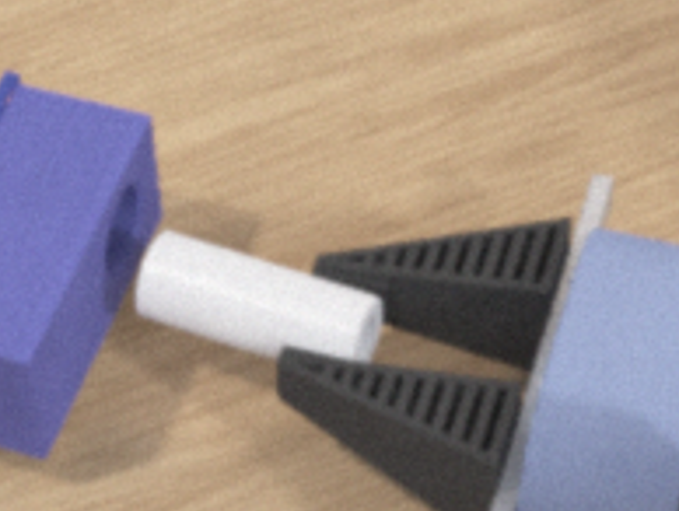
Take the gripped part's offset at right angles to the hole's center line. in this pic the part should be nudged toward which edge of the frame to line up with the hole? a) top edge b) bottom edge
a
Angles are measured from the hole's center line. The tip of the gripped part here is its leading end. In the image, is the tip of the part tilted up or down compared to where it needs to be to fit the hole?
up
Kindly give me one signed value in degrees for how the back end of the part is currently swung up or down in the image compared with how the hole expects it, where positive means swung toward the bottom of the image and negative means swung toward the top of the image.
+3°
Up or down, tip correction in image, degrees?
Down 3°
